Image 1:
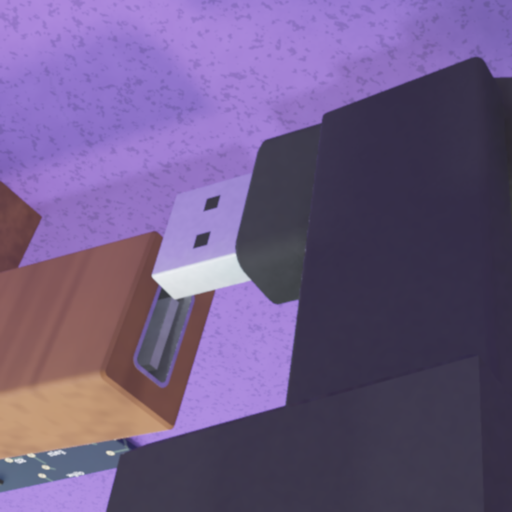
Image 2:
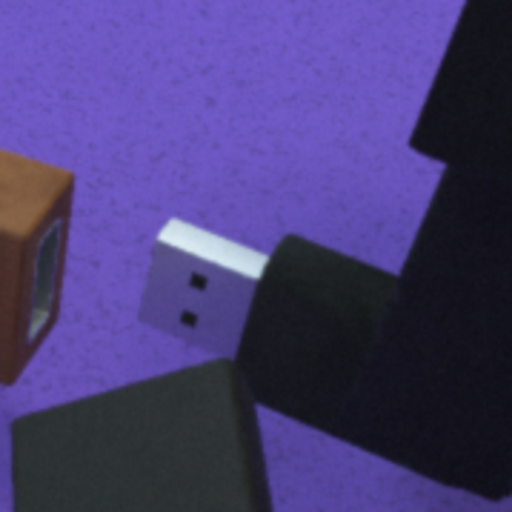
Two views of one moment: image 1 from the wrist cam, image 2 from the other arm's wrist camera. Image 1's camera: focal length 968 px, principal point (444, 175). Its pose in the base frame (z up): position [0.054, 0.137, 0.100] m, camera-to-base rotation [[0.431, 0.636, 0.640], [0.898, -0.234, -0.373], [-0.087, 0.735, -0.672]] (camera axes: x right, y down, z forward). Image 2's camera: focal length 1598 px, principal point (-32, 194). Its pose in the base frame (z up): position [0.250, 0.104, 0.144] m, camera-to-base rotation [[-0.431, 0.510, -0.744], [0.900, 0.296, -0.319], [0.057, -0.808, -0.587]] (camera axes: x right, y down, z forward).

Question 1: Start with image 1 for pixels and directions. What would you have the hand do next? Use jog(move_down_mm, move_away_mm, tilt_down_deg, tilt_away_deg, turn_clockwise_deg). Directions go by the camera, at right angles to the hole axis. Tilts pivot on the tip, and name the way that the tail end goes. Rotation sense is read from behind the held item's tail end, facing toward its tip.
jog(8.9, 6.1, 1, -4, 0)
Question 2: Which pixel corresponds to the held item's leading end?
(174, 245)
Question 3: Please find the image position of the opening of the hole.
(165, 327)
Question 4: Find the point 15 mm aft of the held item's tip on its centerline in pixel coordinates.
(292, 213)
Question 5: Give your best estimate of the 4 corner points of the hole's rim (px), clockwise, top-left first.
(166, 271), (192, 295), (163, 385), (135, 362)
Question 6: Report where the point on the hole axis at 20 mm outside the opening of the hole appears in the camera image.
(306, 295)
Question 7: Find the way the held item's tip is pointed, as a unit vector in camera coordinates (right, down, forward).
[-0.92, 0.25, 0.30]
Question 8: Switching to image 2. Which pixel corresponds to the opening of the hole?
(44, 281)
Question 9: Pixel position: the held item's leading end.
(153, 269)
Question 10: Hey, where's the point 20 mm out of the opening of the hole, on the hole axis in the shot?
(224, 343)
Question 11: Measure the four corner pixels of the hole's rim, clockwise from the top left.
(59, 219), (48, 313), (29, 341), (39, 246)
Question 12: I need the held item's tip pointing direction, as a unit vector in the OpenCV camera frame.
[-0.88, -0.37, 0.32]
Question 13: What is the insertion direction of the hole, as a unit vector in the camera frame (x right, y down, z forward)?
[-0.90, -0.30, 0.32]
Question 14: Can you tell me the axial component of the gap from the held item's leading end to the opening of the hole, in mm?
8.7 mm
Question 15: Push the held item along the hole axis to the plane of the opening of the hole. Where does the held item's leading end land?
(79, 244)
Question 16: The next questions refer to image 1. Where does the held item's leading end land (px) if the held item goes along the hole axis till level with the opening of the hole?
(114, 261)
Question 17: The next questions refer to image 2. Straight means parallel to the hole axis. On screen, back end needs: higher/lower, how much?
Higher, 4°
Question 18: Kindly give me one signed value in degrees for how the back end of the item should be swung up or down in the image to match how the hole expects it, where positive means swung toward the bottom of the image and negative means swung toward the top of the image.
-4°
